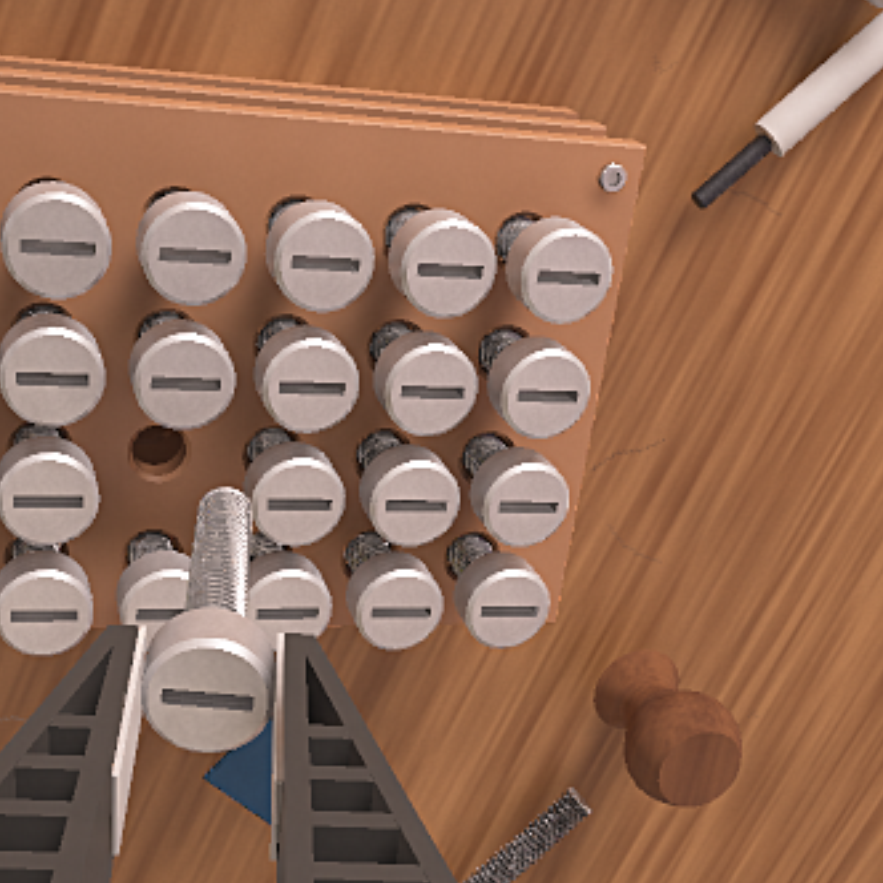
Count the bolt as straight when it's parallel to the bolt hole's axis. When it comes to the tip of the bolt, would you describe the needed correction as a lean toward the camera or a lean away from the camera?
Toward

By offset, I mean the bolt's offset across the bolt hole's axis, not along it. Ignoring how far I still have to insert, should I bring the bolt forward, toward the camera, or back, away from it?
I should bring it back.

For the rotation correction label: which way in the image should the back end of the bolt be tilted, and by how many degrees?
Right, 11.0°

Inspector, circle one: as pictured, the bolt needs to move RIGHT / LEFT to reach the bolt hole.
Left

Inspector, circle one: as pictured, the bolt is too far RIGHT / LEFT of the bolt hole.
Right

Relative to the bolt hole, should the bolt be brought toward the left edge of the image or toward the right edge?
It should be brought toward the left edge.
